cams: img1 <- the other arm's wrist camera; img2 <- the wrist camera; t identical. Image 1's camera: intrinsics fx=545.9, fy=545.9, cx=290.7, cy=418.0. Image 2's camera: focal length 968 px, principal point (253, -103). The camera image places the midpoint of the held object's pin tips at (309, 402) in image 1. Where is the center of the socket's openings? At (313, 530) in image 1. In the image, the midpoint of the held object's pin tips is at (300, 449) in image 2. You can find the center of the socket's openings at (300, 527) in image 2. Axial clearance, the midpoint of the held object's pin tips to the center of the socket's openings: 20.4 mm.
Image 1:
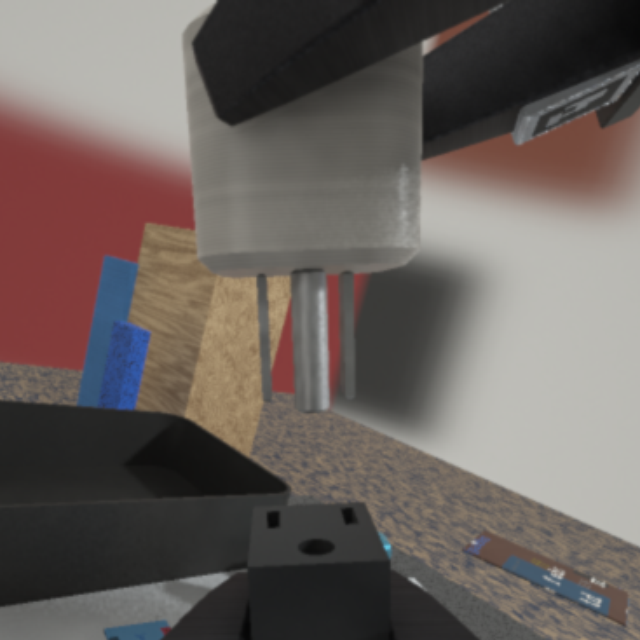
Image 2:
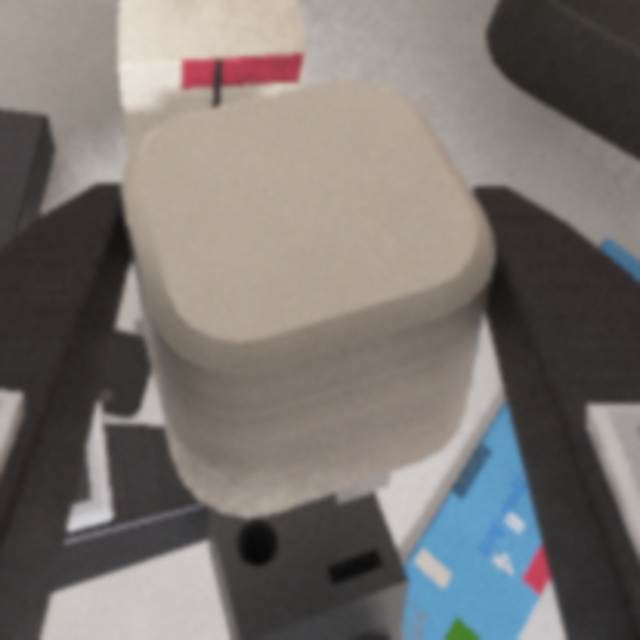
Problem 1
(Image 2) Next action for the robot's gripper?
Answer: It's lined up and straight, so slide it straight in.

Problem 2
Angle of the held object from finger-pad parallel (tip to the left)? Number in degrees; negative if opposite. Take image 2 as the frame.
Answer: 0
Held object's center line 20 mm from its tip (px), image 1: (305, 264)
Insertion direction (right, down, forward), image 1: [0.04, 0.98, 0.22]
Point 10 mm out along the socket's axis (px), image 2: (300, 490)
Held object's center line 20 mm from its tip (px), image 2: (300, 355)
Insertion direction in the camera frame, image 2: [0.03, 0.82, 0.57]
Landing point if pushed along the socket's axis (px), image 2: (301, 527)
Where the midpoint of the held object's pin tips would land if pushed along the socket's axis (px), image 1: (313, 530)
